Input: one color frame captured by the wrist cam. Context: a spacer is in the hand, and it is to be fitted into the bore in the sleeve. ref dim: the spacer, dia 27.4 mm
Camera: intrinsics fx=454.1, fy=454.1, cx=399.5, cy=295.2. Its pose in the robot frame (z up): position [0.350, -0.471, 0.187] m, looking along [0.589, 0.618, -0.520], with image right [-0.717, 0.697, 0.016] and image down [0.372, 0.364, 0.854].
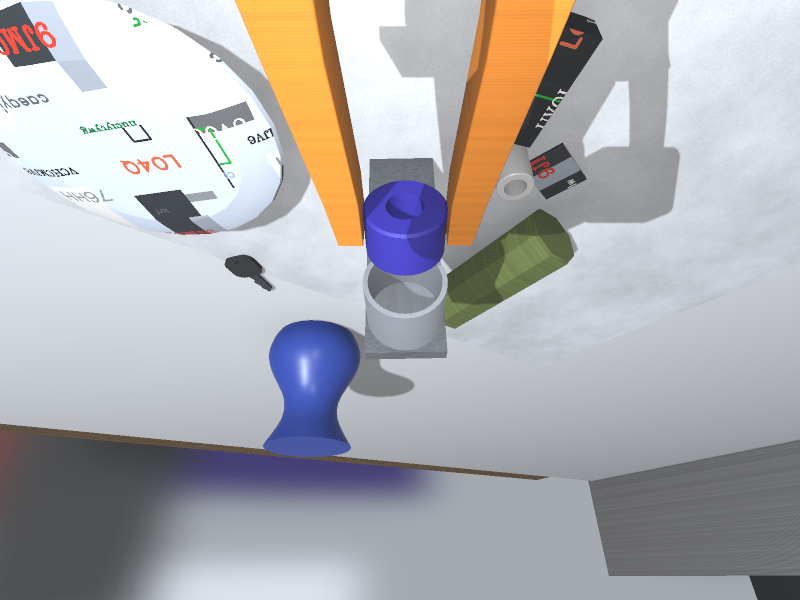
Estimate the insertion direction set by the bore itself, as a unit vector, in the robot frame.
[0.69, 0.72, 0.00]
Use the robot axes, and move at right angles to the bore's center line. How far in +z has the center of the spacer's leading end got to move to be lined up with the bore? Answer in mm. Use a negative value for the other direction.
5.4
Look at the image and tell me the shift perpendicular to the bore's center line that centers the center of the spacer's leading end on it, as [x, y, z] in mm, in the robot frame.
[0.2, -0.1, 5.4]
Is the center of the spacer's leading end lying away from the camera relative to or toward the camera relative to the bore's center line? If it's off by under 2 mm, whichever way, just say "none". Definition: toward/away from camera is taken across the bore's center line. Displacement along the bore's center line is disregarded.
away
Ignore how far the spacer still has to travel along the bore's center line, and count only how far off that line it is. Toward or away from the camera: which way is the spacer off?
Away from the camera
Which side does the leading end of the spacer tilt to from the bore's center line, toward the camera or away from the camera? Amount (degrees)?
toward, 6 degrees
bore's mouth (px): [405, 281]
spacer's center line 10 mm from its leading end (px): [405, 224]
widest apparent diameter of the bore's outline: 75 px
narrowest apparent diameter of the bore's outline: 62 px
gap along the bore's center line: 14.2 mm
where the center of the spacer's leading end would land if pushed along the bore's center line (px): [405, 269]
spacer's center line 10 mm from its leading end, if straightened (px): [405, 227]
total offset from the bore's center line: 5.4 mm
